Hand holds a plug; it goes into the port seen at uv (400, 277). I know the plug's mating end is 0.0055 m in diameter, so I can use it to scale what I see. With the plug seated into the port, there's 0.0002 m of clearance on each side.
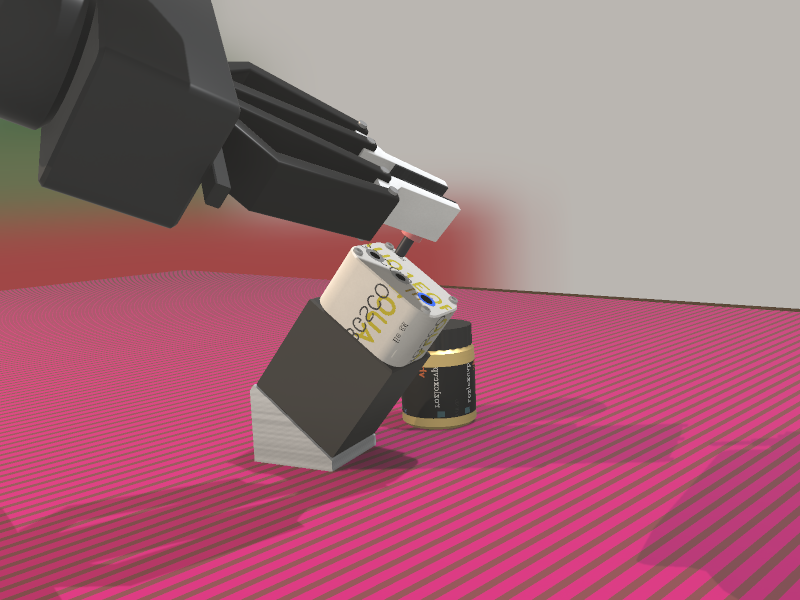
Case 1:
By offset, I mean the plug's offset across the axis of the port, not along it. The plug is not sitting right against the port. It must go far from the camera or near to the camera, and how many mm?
Far from the camera, by 2 mm.
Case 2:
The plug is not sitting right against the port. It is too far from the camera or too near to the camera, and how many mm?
Too near to the camera, by 2 mm.
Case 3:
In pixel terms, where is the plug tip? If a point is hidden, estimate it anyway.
(398, 255)
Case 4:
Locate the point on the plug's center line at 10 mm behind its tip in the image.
(409, 238)
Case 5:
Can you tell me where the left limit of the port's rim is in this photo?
(395, 273)
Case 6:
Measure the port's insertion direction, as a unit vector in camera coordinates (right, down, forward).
[-0.52, 0.77, 0.38]
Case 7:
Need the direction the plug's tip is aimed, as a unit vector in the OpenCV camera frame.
[-0.52, 0.80, 0.28]
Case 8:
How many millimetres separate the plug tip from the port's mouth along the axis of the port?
10 mm
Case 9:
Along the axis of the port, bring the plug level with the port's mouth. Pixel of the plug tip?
(388, 270)
